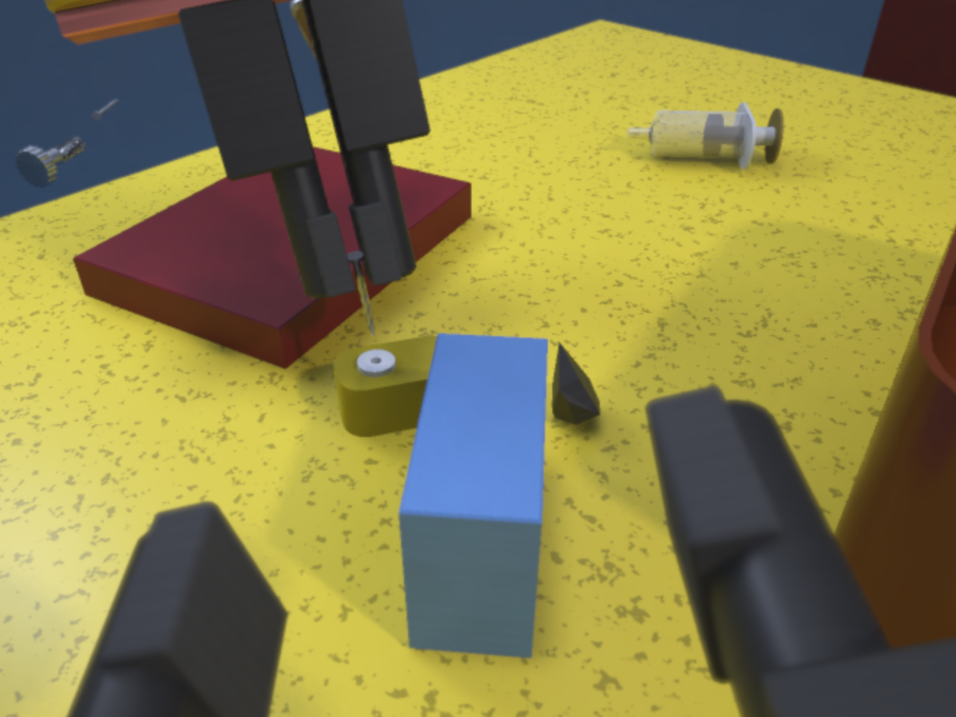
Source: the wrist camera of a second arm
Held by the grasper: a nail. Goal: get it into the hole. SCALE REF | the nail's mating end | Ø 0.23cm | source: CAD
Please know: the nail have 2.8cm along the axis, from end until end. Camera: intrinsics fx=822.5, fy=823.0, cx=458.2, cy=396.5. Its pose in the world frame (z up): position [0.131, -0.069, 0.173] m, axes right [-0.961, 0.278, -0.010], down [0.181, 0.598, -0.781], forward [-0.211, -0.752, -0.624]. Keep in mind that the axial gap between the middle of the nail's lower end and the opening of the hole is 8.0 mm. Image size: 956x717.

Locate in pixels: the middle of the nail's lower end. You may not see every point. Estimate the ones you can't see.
(373, 335)
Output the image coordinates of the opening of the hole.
(376, 360)
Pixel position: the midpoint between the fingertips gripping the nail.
(361, 283)
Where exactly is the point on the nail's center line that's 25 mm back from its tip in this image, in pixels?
(357, 265)
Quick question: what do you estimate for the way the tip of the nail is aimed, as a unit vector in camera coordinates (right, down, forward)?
[0.13, 0.77, 0.63]
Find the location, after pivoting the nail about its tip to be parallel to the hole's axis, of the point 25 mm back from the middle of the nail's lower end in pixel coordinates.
(367, 264)
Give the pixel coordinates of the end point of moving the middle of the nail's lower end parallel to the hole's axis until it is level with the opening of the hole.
(375, 356)
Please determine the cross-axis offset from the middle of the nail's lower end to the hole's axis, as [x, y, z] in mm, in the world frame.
[0.3, 2.1, 0.0]
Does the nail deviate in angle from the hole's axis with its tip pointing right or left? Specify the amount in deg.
right, 7°
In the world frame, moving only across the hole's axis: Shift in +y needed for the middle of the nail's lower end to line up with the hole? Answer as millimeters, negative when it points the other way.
2
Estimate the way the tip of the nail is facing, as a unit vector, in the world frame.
[-0.12, 0.02, -0.99]
